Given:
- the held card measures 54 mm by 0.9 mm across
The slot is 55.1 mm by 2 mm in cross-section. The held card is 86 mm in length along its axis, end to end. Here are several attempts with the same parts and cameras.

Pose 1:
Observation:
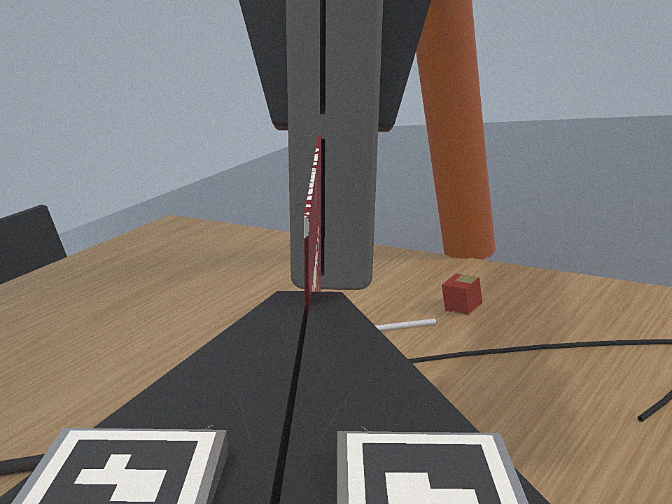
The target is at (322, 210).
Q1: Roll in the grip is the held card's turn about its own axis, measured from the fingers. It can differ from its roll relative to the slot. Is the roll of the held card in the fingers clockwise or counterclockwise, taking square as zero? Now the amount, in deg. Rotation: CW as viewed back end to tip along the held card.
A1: 0.0 degrees

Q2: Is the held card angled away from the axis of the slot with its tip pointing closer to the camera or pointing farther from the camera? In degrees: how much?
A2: 0.0 degrees

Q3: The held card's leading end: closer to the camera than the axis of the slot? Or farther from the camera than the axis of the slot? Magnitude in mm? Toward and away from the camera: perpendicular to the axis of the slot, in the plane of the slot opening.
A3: 6.1 mm closer

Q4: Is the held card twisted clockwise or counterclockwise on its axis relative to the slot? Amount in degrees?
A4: 0.0 degrees

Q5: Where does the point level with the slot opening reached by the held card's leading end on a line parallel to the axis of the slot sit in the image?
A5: (321, 195)

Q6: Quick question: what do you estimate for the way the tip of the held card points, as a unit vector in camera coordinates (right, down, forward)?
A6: [0.00, -0.36, 0.93]

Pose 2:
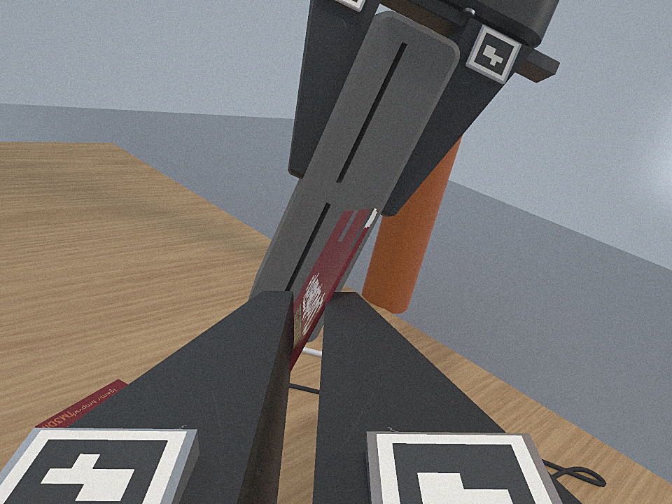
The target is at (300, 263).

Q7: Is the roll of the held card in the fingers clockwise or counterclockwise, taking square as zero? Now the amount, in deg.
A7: 27.8 degrees clockwise

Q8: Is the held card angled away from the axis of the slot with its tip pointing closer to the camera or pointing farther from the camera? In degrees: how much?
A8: 18.3 degrees farther

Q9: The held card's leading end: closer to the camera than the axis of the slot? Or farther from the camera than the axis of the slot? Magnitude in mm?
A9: 6.8 mm closer

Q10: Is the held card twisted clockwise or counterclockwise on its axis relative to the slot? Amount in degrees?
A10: 4.3 degrees clockwise

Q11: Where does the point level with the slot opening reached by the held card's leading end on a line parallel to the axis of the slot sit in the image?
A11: (311, 249)

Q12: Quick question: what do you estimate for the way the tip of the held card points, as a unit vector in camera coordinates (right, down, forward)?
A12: [-0.06, -0.06, 1.00]

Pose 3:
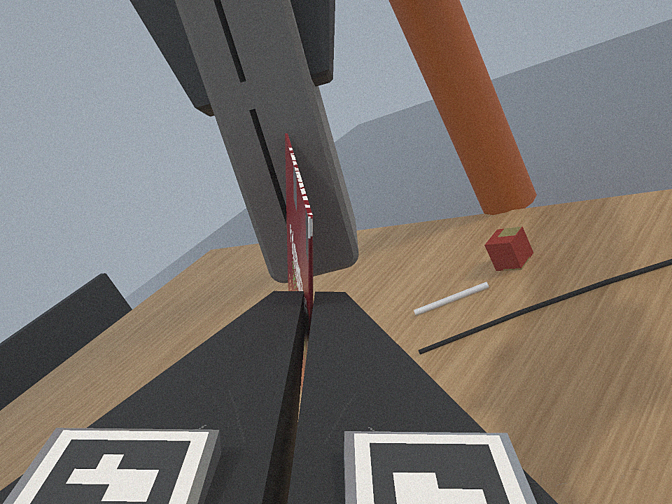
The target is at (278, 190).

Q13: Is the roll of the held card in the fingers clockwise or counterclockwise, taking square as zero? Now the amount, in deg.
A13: 0.0 degrees

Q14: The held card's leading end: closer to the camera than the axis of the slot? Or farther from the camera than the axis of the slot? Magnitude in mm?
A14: 6.5 mm farther

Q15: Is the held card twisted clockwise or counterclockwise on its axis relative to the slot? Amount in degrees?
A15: 16.1 degrees clockwise

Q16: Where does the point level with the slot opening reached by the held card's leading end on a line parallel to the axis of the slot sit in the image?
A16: (287, 213)

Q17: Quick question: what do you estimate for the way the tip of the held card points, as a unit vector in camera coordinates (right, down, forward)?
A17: [-0.13, -0.37, 0.92]

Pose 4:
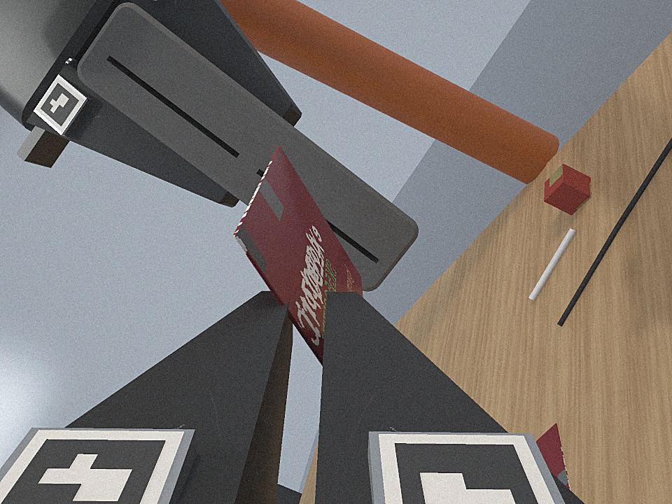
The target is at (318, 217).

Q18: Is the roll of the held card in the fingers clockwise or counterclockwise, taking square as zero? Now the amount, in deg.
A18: 30.9 degrees counterclockwise

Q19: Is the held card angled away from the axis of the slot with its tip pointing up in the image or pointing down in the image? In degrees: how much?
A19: 12.1 degrees up

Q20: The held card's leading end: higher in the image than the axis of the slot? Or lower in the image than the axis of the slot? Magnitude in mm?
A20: 2.4 mm higher

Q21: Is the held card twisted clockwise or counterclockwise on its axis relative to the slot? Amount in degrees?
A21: 22.2 degrees clockwise

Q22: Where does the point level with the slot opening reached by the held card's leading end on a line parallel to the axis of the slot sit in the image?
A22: (320, 210)

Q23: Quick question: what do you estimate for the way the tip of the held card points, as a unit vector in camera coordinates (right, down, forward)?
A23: [0.00, -0.36, 0.93]

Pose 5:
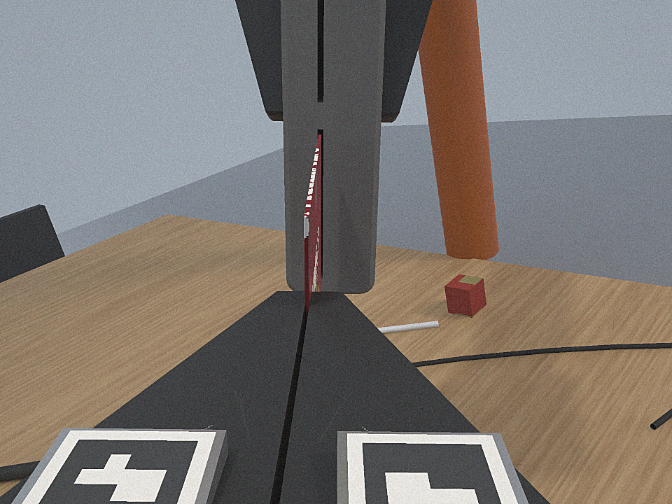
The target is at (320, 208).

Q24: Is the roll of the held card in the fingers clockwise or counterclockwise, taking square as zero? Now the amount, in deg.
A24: 0.0 degrees

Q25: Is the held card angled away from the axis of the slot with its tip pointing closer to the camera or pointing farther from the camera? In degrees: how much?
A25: 0.0 degrees

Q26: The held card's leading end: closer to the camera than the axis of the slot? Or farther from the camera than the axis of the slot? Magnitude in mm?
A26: 0.0 mm

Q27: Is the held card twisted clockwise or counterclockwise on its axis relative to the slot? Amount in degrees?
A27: 0.0 degrees

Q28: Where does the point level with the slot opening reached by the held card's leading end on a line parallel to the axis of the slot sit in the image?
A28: (320, 208)

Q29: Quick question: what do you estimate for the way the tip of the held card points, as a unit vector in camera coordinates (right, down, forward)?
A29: [0.00, -0.36, 0.93]

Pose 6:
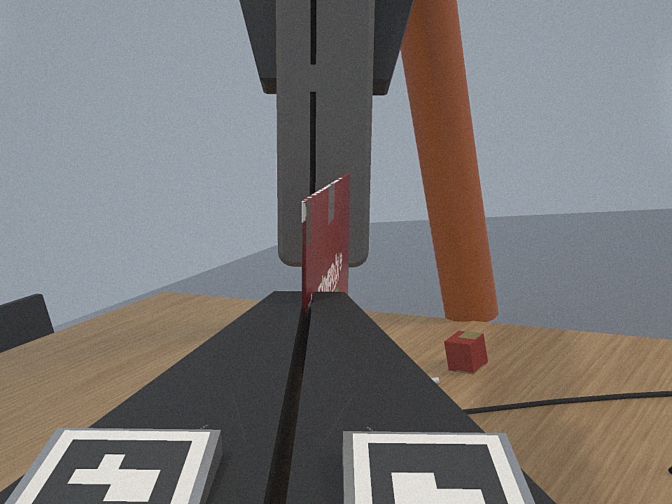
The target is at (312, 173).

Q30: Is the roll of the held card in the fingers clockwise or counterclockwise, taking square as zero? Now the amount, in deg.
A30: 0.0 degrees

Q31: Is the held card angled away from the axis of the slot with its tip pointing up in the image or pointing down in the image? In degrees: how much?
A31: 0.2 degrees down

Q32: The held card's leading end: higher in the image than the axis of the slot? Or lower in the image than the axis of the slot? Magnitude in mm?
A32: 26.5 mm lower

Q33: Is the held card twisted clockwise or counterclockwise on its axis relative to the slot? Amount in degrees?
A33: 0.0 degrees

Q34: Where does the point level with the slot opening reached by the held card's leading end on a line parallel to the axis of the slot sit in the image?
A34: (347, 247)

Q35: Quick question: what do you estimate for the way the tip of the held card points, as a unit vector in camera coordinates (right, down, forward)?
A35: [0.12, -0.19, 0.97]

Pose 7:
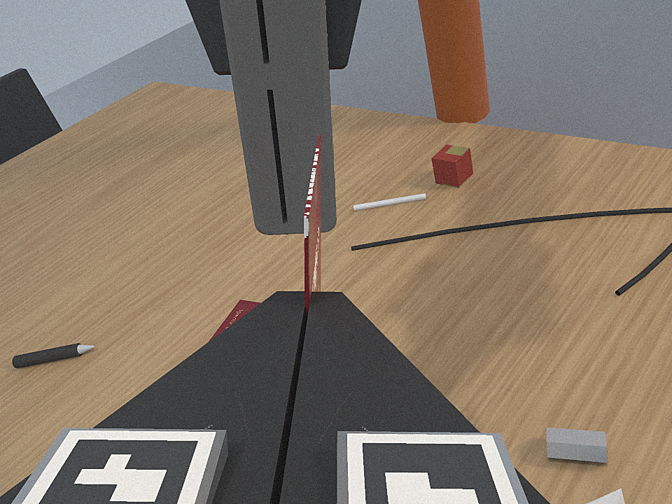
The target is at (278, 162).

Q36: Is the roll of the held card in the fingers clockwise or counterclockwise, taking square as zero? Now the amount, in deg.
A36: 0.0 degrees

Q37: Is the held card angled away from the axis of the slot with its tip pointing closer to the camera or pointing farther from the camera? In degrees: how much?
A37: 15.5 degrees farther

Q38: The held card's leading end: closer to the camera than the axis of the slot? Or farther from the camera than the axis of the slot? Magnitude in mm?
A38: 5.1 mm farther

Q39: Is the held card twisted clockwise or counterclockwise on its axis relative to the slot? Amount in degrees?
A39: 3.4 degrees clockwise

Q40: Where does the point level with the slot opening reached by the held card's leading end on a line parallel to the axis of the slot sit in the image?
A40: (319, 177)

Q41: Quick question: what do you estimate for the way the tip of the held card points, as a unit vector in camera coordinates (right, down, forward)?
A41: [0.00, -0.36, 0.93]

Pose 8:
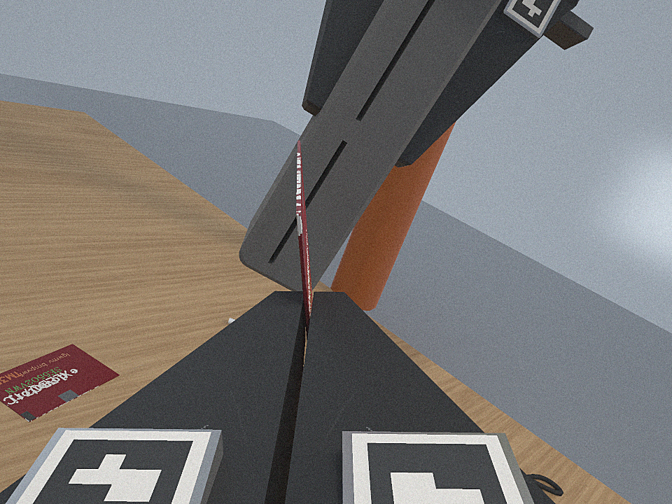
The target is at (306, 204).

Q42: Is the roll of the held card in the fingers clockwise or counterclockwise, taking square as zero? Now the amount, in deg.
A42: 4.0 degrees counterclockwise

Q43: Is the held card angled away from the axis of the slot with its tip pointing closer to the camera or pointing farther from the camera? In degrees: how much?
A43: 1.0 degrees farther

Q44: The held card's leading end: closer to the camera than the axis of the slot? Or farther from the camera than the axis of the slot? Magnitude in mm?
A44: 0.2 mm closer

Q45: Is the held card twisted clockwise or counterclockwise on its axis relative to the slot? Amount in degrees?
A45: 34.7 degrees counterclockwise

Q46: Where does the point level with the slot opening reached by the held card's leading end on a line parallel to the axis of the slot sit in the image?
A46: (306, 204)

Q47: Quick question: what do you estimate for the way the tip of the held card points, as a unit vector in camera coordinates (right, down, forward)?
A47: [-0.06, -0.34, 0.94]
